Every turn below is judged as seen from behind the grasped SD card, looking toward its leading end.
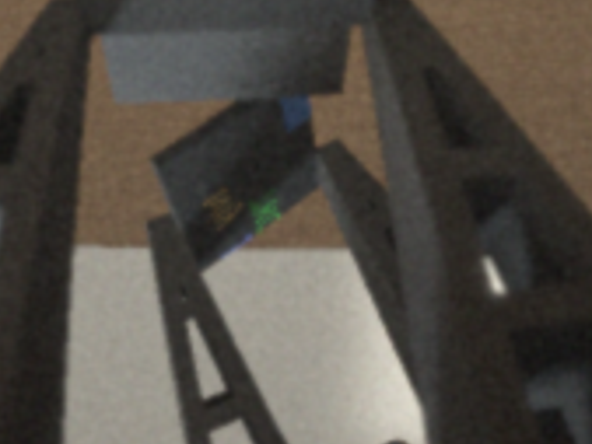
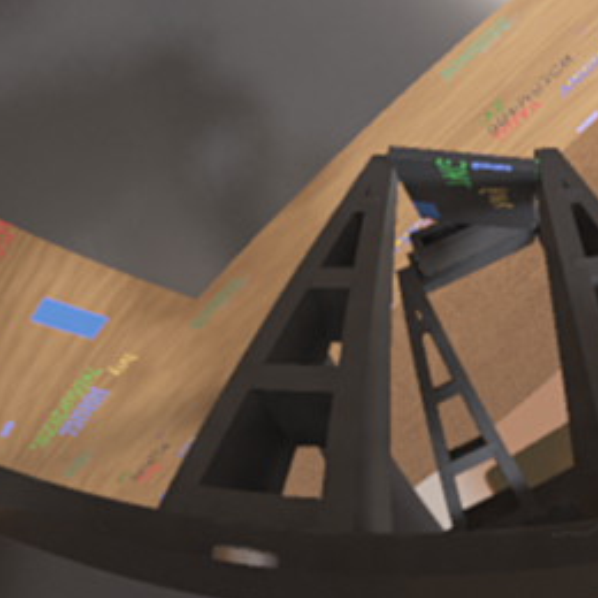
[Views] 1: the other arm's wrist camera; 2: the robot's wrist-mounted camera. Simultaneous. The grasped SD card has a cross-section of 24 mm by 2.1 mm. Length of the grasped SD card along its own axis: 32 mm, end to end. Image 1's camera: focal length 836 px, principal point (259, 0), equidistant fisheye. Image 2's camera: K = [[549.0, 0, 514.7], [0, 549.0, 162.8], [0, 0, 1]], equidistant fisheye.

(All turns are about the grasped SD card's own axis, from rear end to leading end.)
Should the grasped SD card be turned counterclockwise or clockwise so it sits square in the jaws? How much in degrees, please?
10° counterclockwise
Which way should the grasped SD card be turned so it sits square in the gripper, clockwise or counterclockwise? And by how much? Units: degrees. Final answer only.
10° counterclockwise
